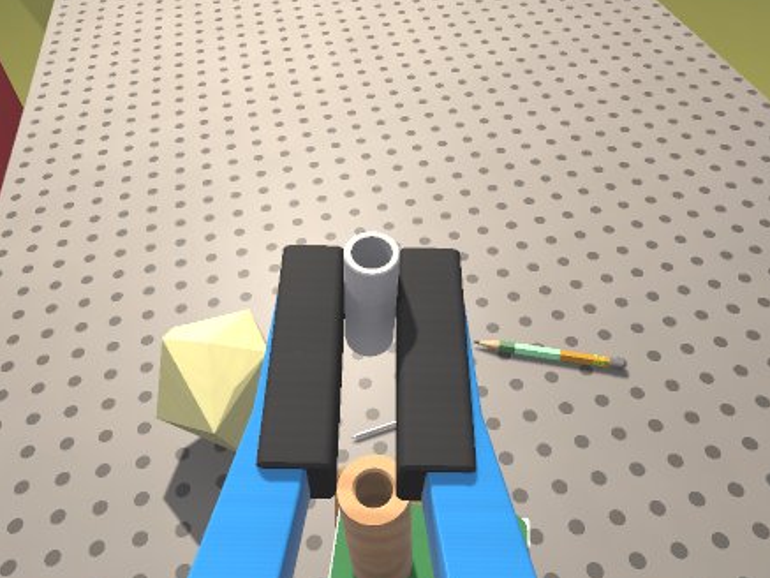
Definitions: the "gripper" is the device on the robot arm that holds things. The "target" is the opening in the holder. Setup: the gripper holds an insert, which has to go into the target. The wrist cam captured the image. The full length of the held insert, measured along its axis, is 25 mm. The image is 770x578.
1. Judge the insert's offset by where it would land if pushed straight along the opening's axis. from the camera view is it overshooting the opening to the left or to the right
to the right
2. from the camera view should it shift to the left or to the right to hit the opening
to the left
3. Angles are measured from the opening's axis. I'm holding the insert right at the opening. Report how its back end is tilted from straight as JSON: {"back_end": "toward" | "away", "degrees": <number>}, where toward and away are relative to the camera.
{"back_end": "toward", "degrees": 6}
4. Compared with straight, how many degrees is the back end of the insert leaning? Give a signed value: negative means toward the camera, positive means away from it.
-6°
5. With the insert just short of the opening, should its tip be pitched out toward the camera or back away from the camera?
Out toward the camera
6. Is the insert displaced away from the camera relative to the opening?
Yes
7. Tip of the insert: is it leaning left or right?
Left.
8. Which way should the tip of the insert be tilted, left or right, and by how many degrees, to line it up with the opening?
Right, 3 degrees
